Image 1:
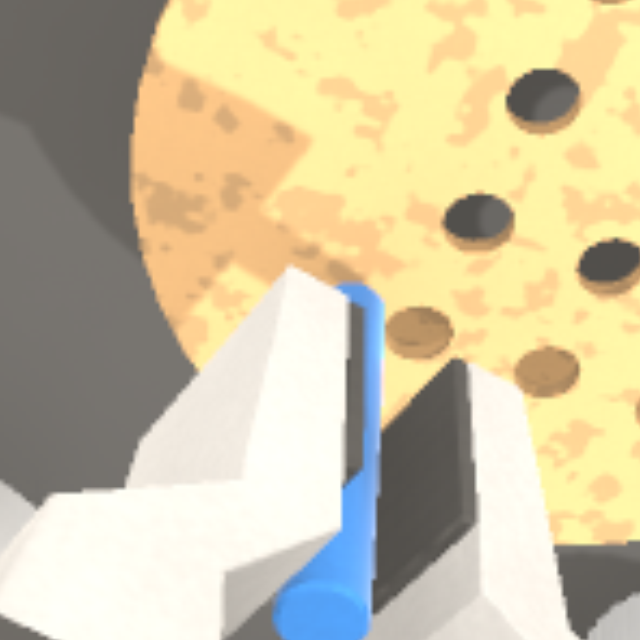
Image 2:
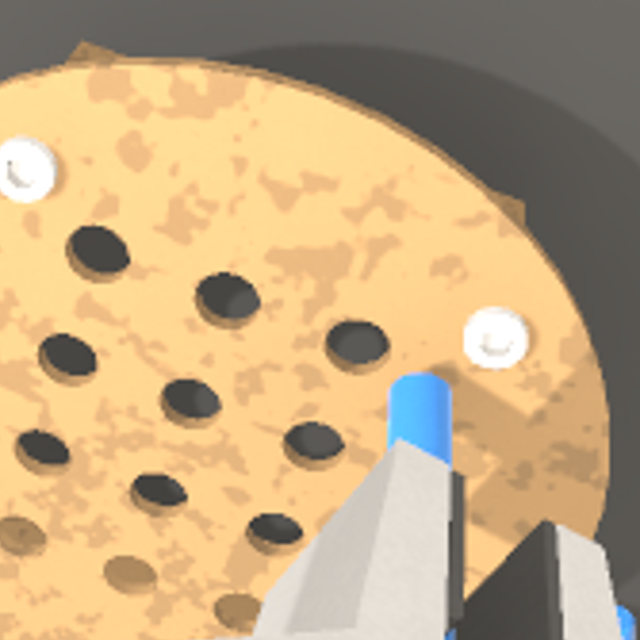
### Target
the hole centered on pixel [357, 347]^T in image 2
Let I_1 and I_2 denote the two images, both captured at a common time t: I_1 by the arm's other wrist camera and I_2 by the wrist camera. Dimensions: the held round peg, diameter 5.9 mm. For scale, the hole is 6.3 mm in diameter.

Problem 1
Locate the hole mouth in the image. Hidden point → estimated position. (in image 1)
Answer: (418, 333)
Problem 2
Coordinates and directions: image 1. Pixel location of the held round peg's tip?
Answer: (352, 311)
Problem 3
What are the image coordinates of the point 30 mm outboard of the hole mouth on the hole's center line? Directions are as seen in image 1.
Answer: (428, 585)
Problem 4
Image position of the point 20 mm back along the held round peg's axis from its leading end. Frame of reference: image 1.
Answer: (341, 425)
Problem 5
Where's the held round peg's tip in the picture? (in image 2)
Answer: (420, 391)
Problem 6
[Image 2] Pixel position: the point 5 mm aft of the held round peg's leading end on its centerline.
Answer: (419, 431)
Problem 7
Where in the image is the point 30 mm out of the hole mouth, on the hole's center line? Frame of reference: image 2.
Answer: (323, 567)
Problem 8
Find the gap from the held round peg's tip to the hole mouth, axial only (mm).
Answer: 1.6
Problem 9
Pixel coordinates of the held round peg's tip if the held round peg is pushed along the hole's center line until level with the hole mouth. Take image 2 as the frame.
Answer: (421, 381)
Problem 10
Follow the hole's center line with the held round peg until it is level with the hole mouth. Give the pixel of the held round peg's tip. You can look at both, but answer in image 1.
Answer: (352, 300)
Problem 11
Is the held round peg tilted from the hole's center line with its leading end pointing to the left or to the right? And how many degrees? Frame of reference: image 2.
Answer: 3 degrees left
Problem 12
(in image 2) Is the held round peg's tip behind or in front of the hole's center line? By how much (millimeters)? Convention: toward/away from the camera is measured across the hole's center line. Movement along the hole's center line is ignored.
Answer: 3.0 mm behind
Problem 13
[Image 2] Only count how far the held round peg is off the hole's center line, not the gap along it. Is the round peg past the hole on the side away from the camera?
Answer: Yes
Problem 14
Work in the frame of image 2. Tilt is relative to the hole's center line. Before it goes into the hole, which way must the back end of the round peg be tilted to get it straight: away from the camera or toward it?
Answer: The back end must be tilted 12° toward the camera.
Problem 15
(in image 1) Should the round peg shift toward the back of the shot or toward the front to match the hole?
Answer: Toward the back
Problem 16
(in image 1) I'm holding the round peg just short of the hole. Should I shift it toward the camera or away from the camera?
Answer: I should shift it away from the camera.
